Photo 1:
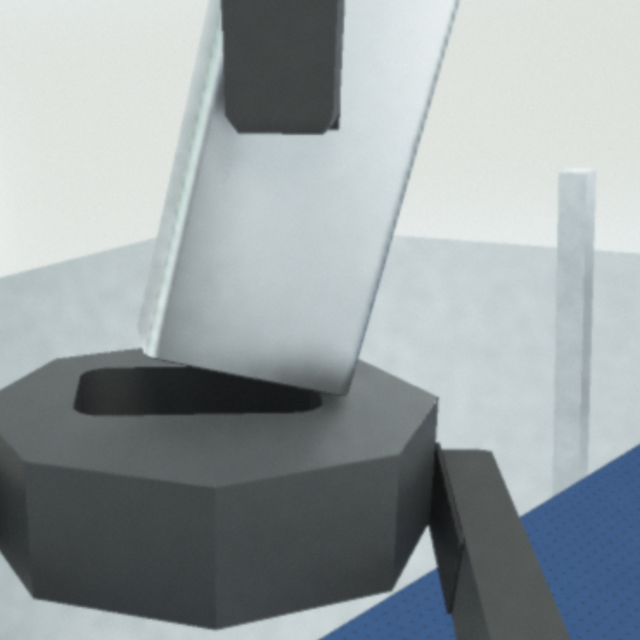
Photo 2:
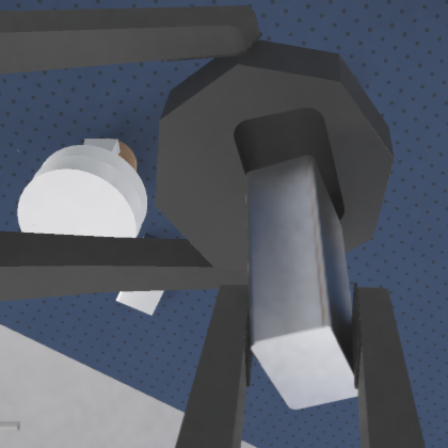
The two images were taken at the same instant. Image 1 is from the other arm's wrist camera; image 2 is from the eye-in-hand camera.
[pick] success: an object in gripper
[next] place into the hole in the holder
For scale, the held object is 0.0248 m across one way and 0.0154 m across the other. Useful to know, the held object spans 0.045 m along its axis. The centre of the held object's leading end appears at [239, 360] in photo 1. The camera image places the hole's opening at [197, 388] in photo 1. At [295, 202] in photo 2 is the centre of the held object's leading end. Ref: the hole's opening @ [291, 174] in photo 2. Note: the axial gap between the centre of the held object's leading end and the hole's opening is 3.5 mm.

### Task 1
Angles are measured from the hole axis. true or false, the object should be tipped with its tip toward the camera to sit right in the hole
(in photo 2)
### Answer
false
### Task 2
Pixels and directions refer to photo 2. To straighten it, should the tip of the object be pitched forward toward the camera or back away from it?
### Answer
The tip should be pitched back away from the camera.
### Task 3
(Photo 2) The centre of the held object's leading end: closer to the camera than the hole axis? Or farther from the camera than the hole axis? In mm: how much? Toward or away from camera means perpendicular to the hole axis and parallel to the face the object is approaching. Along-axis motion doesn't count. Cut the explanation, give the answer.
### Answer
farther, 5 mm
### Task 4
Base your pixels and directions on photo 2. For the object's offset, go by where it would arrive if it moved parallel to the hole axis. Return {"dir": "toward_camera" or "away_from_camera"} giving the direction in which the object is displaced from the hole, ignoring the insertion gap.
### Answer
{"dir": "away_from_camera"}
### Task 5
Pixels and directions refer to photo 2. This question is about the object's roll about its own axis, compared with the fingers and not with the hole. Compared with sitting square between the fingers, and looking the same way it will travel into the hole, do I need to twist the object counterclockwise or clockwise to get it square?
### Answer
clockwise
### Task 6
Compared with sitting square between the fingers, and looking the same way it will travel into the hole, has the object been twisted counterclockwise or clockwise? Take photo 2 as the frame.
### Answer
counterclockwise
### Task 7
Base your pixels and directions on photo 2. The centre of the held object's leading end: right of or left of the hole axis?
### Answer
right
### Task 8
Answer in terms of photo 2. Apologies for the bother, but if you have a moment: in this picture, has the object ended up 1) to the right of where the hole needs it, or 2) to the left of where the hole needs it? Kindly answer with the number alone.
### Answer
1
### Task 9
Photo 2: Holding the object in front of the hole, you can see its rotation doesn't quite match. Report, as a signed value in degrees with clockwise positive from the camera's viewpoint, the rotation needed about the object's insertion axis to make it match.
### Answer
+5 degrees
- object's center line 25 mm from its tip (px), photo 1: [292, 153]
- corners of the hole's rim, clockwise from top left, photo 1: [81, 368], [308, 364], [326, 412], [70, 416]
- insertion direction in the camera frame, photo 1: [0.01, 0.92, 0.38]
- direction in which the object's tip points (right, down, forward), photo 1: [-0.23, 0.91, 0.34]
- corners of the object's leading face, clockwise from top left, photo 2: [243, 172], [312, 152], [343, 230], [280, 246]
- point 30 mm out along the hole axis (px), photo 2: [287, 250]
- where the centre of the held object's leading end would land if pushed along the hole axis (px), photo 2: [295, 194]
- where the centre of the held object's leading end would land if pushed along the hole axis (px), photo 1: [239, 388]
